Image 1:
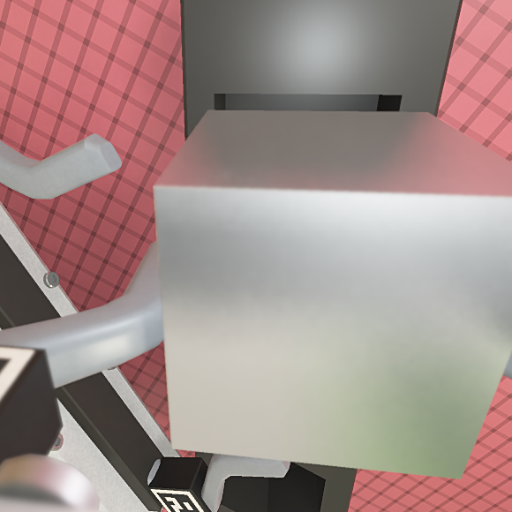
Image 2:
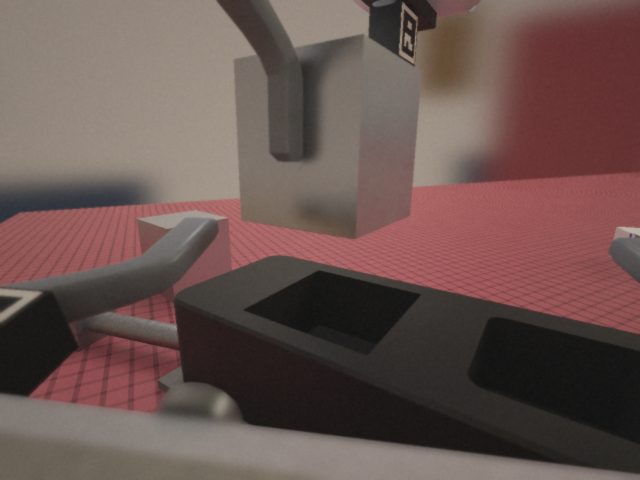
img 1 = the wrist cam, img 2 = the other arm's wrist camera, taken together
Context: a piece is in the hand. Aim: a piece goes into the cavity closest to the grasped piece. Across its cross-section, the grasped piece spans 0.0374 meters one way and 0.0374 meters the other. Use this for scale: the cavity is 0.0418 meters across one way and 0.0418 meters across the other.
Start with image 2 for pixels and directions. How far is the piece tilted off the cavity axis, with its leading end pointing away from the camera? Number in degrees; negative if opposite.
-1
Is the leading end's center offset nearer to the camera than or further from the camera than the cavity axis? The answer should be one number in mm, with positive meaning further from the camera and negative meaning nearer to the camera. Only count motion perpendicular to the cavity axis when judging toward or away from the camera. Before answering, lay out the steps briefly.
Image 2: leading end at [329, 218], cavity at [336, 301]
Image 1: leading end at [304, 211], cavity at [297, 183]
Let g be the gap along the axis, d the offset away from image 2's camera, and s the offset to the right in image 2
s ≈ -2.6 mm
In image 2 it looks 25.1 mm out along the axis: 0.9 g + 0.43 d + 0.01 s = 25.1
In image 1 it looks 0.8 mm across the axis (right is positive): 0.93 d + 0.37 s = 0.8
Solving: g = 27.0 mm, d = 1.9 mm
So: +1.9
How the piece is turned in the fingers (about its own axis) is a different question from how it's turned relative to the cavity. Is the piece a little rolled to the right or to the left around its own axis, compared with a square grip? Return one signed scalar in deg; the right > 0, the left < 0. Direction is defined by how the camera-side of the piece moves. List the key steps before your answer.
Across its leading end, its midline runs from [282, 211] to [387, 225]
Square in the fingers, that would run from [282, 211] to [387, 225]
So it's rolled about 0°
So: 0
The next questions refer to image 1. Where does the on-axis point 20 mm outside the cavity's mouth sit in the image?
[300, 213]
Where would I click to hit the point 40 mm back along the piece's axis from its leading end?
[325, 338]
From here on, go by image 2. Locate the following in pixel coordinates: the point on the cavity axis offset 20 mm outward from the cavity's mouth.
[337, 241]
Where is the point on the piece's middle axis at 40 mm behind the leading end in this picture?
[332, 75]
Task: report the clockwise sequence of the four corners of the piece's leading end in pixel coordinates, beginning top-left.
[241, 220], [314, 205], [410, 216], [355, 239]
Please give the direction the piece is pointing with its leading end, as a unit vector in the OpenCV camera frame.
[-0.01, 0.97, 0.25]
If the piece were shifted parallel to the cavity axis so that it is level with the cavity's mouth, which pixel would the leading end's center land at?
[328, 299]
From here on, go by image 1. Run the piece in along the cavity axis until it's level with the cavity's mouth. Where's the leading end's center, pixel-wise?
[299, 170]
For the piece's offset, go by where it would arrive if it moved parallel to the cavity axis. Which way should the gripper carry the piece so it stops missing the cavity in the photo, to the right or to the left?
It should carry it to the left.
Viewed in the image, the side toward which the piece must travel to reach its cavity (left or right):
Left
